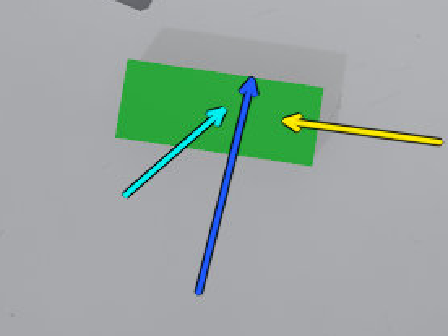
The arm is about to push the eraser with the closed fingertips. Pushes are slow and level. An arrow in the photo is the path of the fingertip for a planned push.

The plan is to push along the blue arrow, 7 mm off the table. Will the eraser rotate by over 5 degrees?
Yes

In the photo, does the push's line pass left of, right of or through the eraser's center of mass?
Right of it

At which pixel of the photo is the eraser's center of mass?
[221, 112]

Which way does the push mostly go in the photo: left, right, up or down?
up

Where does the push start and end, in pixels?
From [198, 292] to [251, 80]
